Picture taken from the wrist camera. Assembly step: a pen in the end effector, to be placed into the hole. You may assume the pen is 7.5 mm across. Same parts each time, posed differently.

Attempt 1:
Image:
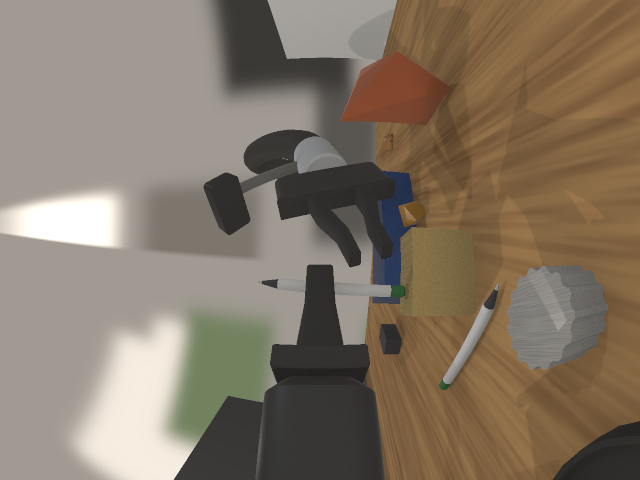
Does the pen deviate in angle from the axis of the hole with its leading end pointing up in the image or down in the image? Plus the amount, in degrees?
down, 1°
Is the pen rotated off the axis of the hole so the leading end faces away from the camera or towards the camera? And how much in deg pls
towards, 1°
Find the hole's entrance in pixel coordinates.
(406, 291)
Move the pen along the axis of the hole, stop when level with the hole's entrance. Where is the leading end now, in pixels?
(405, 291)
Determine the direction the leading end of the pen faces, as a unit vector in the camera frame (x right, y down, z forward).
[1.00, 0.06, -0.08]
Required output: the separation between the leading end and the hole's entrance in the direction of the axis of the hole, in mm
0.7 mm

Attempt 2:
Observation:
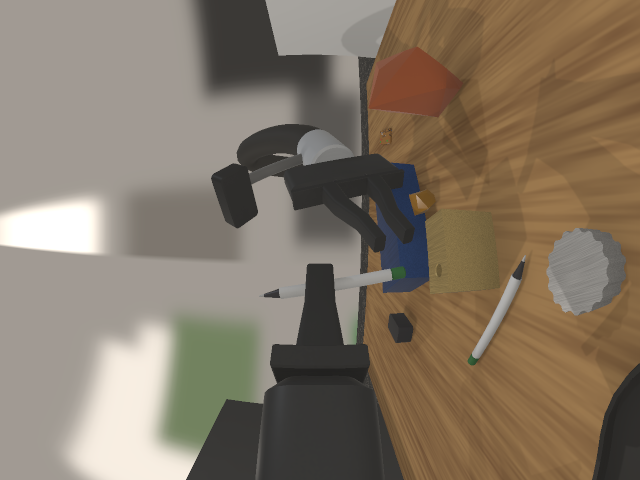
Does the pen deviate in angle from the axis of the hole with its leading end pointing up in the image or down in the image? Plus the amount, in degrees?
up, 10°
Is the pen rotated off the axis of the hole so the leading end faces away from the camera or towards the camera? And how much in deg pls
towards, 5°
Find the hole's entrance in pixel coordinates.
(438, 270)
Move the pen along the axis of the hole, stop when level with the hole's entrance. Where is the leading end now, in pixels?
(437, 270)
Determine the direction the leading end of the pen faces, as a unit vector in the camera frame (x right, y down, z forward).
[0.98, -0.17, -0.05]
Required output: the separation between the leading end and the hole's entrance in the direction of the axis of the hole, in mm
23.6 mm

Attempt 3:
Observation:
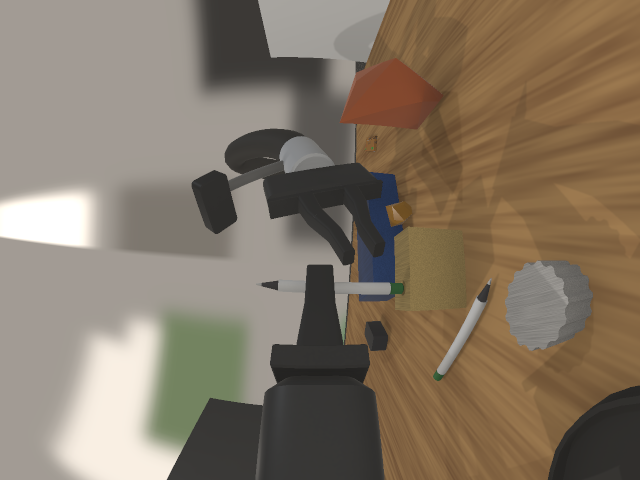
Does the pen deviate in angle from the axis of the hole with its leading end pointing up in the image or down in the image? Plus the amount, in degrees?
0°
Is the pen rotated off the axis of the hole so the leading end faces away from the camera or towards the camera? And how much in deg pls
0°
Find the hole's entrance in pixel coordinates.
(402, 288)
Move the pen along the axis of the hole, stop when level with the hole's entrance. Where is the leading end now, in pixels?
(402, 288)
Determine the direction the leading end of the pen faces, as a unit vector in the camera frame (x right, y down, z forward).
[1.00, 0.04, 0.04]
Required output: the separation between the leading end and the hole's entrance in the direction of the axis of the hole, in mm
0.2 mm

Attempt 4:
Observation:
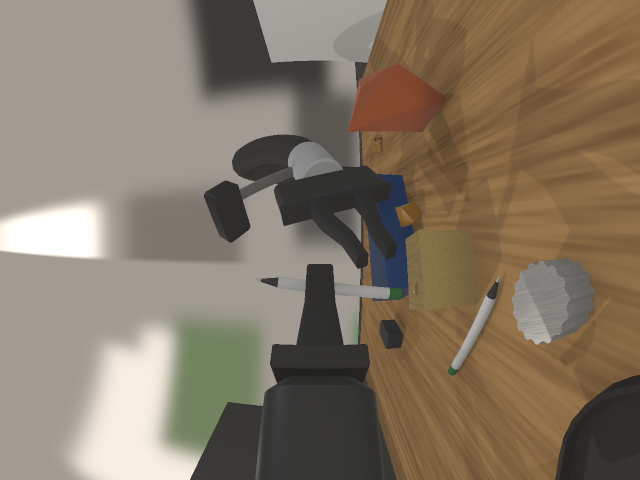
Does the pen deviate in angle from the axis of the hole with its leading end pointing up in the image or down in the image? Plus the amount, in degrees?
down, 6°
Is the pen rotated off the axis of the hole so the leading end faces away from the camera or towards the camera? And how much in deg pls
away, 4°
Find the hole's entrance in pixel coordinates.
(415, 288)
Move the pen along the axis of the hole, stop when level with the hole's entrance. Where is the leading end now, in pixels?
(418, 293)
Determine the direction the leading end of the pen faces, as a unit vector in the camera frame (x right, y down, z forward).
[0.99, 0.12, 0.04]
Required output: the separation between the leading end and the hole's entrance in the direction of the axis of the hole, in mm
12.1 mm

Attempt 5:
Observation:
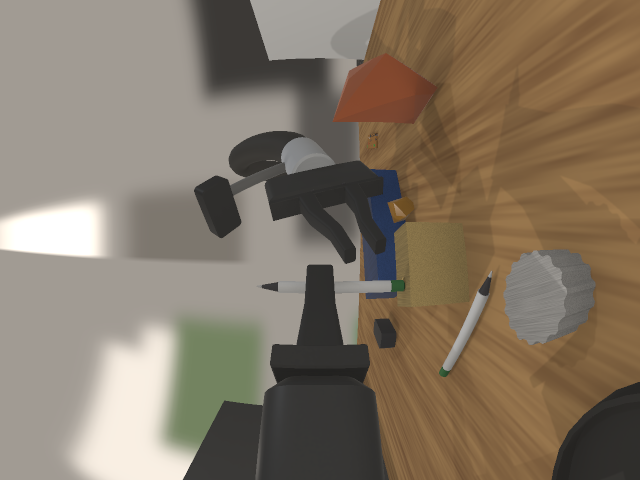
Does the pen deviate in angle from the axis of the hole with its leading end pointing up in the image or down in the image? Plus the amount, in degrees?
0°
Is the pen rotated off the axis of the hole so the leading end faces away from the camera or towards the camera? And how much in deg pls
towards, 1°
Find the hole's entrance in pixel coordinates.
(403, 284)
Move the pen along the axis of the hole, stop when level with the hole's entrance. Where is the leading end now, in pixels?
(404, 285)
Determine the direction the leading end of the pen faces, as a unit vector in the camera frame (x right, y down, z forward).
[1.00, 0.00, -0.01]
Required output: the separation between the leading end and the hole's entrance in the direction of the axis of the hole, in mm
0.2 mm

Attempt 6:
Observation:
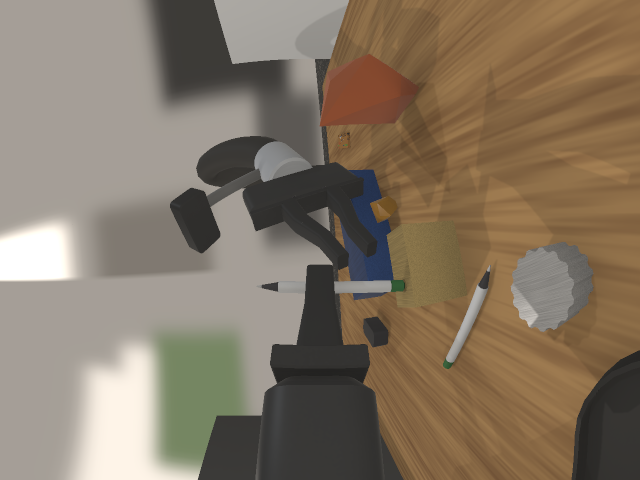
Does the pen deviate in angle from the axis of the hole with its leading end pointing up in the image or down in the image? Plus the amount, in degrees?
down, 7°
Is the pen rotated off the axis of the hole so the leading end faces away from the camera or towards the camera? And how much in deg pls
towards, 6°
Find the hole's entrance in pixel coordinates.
(403, 285)
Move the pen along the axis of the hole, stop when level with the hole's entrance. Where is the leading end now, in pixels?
(405, 285)
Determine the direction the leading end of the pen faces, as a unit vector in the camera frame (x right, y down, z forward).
[1.00, 0.00, 0.00]
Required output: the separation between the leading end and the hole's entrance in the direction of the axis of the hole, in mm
1.1 mm

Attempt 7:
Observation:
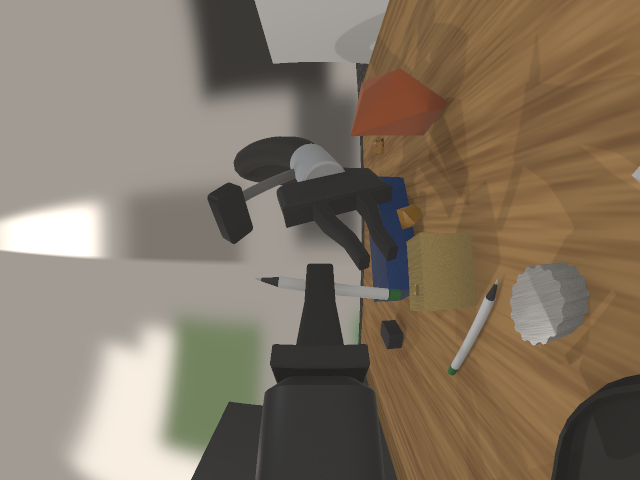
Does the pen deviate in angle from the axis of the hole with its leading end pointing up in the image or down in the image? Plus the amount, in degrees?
down, 7°
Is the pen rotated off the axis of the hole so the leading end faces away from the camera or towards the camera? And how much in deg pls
away, 7°
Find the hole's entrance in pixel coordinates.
(416, 290)
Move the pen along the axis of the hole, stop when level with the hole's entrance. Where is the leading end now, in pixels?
(419, 294)
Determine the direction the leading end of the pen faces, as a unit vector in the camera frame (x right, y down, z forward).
[0.99, 0.14, 0.09]
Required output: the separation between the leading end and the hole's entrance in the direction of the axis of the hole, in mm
14.3 mm

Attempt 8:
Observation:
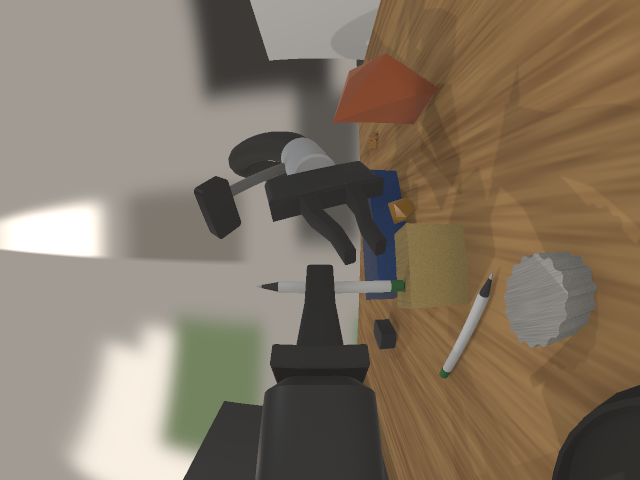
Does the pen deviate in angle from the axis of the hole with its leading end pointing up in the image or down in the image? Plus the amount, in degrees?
0°
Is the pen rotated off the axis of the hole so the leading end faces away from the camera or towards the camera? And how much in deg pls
0°
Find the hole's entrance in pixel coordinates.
(403, 285)
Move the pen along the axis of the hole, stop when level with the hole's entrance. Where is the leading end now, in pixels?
(403, 285)
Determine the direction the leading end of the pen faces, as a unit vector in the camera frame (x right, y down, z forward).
[1.00, 0.00, 0.00]
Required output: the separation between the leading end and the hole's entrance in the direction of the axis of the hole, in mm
0.2 mm
